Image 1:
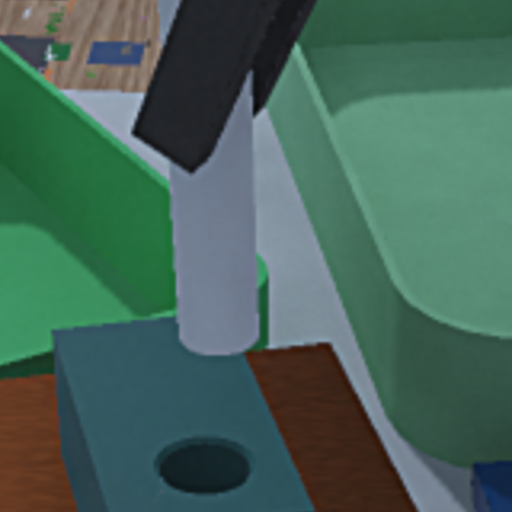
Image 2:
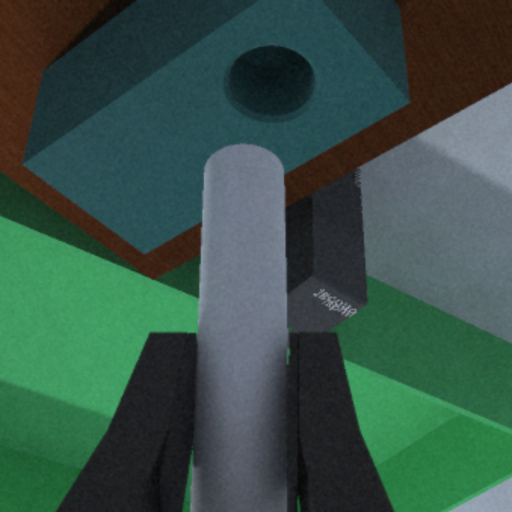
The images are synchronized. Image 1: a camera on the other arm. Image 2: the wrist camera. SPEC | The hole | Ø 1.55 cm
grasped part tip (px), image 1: (219, 334)
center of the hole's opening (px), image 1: (205, 464)
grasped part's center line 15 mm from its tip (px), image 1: (215, 251)
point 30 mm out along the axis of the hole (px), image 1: (202, 307)
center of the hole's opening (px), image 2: (271, 85)
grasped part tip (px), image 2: (244, 173)
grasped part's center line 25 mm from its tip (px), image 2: (243, 294)
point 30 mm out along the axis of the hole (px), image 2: (270, 208)
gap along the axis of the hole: 23.0 mm
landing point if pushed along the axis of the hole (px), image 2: (247, 81)
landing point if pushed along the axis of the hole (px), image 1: (220, 453)

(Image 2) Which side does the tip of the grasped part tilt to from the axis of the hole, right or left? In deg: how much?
1° left

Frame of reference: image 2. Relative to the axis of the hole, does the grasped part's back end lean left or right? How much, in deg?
1° right

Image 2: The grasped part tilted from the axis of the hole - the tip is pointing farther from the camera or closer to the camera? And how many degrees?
1° closer

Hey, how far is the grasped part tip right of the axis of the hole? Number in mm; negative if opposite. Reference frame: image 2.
-4.3

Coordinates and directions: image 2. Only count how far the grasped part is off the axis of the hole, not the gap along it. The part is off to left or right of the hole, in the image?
Left

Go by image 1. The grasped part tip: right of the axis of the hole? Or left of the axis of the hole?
right
